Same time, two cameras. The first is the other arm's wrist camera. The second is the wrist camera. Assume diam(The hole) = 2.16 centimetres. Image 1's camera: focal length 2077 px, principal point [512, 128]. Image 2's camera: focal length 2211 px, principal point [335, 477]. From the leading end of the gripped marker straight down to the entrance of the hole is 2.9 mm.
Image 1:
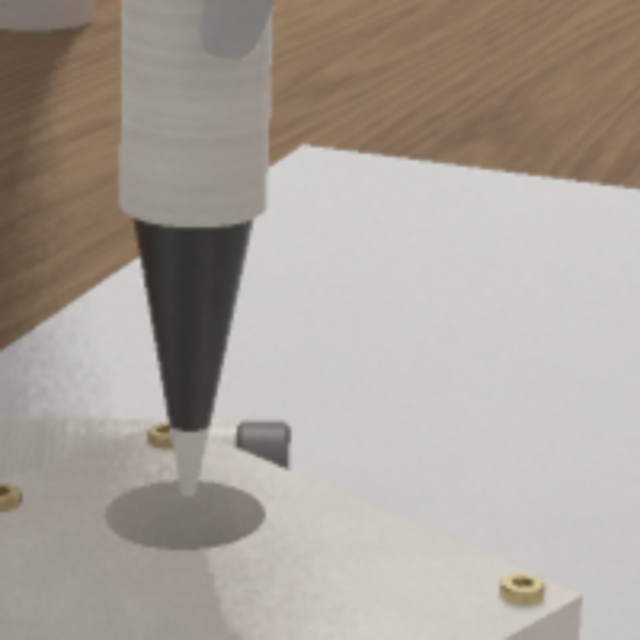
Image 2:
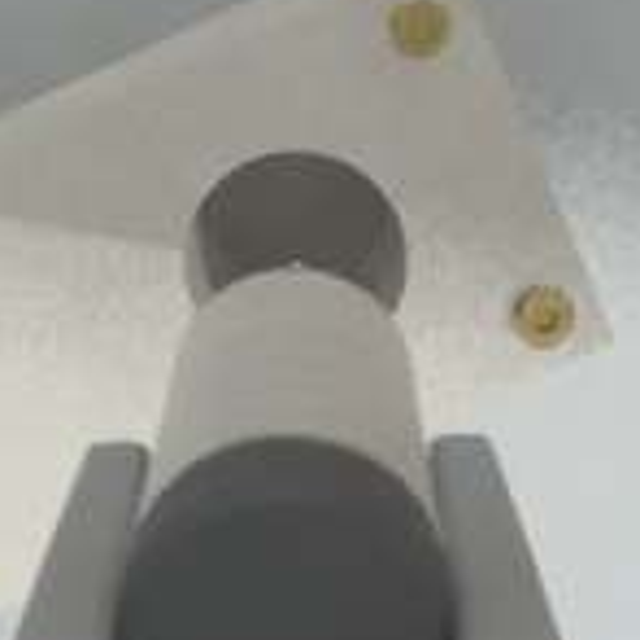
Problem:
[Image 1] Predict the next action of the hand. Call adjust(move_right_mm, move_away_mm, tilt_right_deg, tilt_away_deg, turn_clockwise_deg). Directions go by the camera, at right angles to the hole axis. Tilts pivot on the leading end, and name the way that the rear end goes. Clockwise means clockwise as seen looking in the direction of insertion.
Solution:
adjust(-0.3, -0.2, 0, 0, 0)
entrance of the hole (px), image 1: [185, 513]
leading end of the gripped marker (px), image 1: [188, 493]
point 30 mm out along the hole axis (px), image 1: [189, 304]
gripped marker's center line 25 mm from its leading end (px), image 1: [191, 319]
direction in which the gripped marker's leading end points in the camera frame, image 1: [-0.06, 0.96, 0.26]
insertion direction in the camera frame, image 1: [-0.06, 0.96, 0.26]
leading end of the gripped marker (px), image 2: [296, 273]
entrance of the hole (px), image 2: [295, 263]
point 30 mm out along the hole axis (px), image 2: [294, 341]
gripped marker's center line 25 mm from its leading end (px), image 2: [294, 338]
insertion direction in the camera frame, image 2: [-0.01, -0.31, 0.95]
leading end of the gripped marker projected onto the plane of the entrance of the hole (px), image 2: [296, 266]
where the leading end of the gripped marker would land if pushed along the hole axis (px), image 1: [187, 513]
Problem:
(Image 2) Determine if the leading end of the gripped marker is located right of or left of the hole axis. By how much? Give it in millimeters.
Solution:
0 mm
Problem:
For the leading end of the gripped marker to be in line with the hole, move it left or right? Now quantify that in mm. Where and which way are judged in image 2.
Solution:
0 mm
